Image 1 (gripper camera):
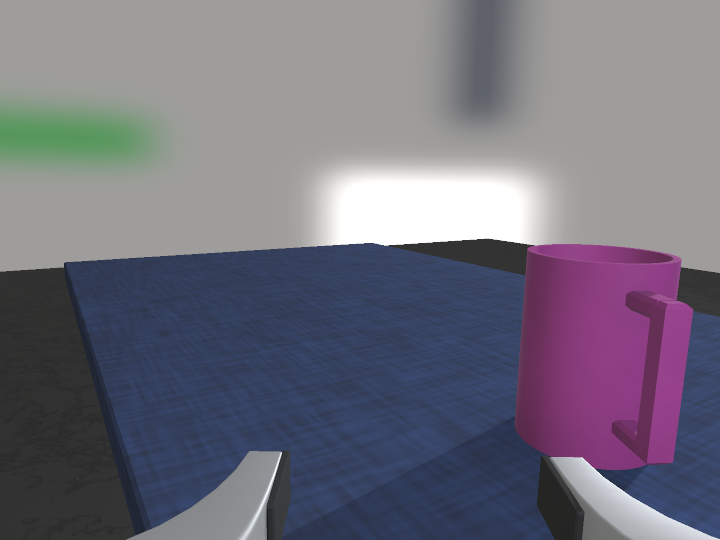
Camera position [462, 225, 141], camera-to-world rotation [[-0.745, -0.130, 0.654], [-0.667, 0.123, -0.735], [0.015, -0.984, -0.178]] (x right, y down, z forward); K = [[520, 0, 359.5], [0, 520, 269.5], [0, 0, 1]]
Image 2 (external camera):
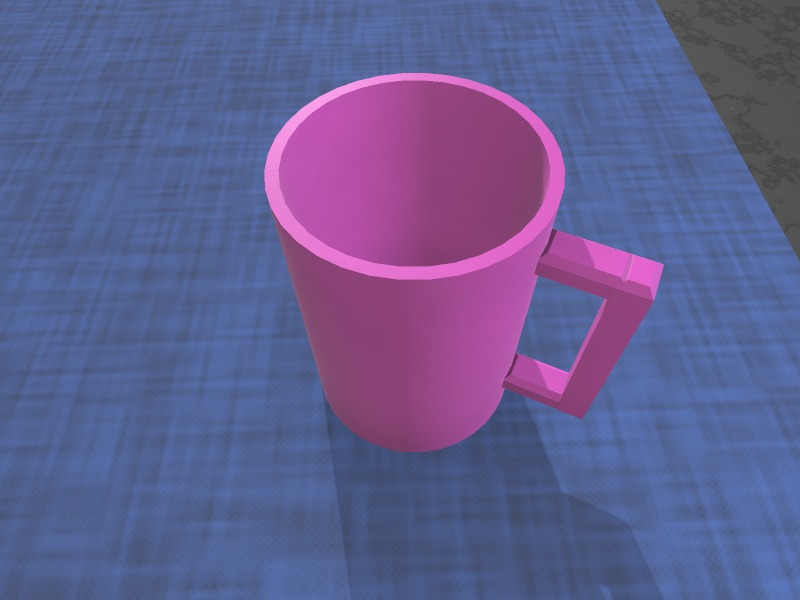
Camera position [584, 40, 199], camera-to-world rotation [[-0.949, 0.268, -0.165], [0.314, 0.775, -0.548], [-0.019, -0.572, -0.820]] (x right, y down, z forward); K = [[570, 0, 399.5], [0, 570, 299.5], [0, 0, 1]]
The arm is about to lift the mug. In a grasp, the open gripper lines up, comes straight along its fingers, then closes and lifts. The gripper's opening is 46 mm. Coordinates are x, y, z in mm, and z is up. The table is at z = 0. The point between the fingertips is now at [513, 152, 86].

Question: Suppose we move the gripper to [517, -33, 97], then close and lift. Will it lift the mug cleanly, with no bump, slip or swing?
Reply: No
